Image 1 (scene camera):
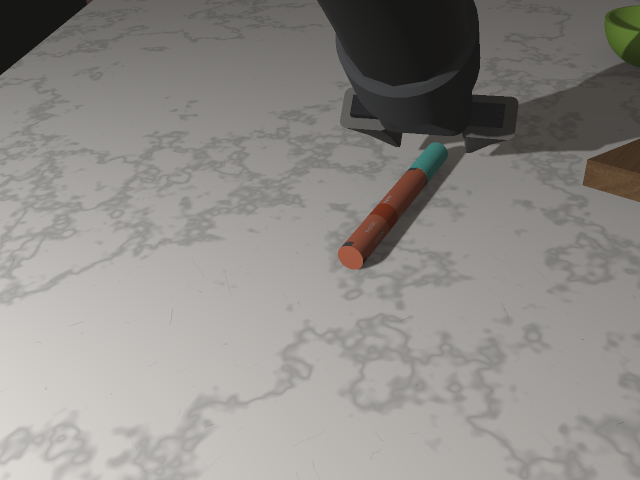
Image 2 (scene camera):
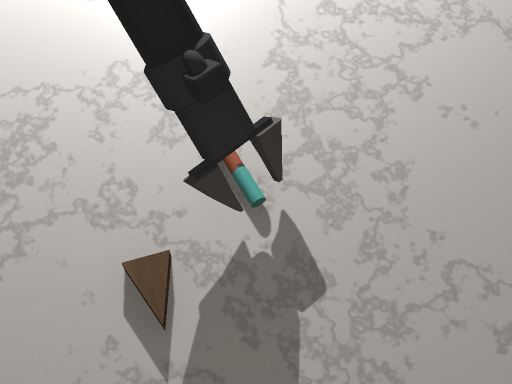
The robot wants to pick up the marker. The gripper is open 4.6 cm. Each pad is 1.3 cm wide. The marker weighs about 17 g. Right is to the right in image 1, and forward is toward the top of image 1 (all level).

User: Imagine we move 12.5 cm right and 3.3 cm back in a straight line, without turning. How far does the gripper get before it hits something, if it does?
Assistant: About 1.9 cm
